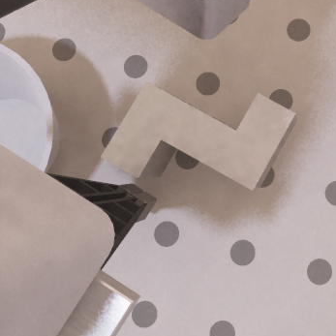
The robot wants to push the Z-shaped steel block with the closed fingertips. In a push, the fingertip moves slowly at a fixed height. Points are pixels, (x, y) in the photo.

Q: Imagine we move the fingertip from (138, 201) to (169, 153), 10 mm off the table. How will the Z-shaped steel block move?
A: It slides, and turns clockwise by about 15° (seen from above).
